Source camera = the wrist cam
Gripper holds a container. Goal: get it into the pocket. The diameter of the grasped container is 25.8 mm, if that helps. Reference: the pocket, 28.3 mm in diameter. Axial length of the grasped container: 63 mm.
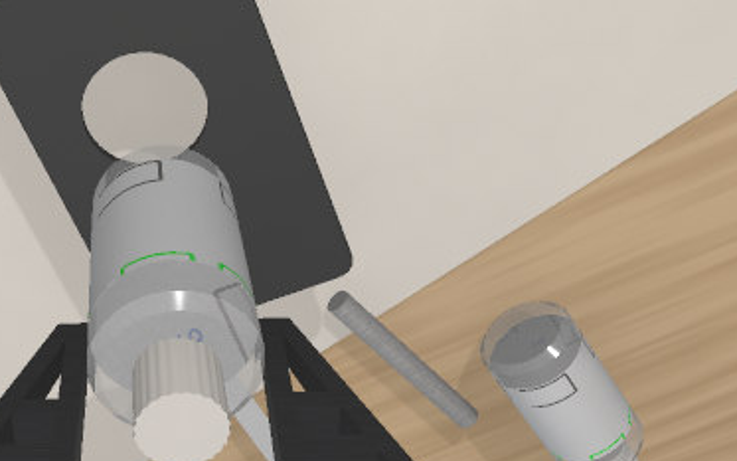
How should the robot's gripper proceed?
Tilt the container's tail end 2 degrees left, pivoting on its leading end. Move the container 4 mm left and 2 mm away from the camera. Then push it straight in.

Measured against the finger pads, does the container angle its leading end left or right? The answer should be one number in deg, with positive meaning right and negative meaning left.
-2
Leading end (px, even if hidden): [162, 203]
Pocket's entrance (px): [144, 112]
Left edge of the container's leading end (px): [103, 204]
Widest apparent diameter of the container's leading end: 117 px
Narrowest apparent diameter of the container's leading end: 102 px
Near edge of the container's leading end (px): [162, 150]
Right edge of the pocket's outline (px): [208, 112]
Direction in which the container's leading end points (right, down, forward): [-0.05, -0.50, 0.87]
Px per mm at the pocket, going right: 4.5
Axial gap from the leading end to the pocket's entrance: 44 mm
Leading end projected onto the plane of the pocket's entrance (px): [161, 105]
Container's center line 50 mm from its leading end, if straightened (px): [164, 374]
